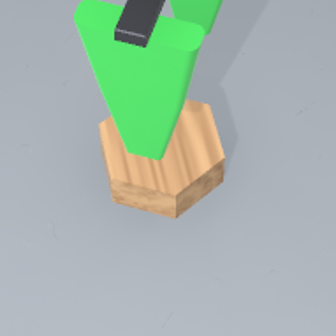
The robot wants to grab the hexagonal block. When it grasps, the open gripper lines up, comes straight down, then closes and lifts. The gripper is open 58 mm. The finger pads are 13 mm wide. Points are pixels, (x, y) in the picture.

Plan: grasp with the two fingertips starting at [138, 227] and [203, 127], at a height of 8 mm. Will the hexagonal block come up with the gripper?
No
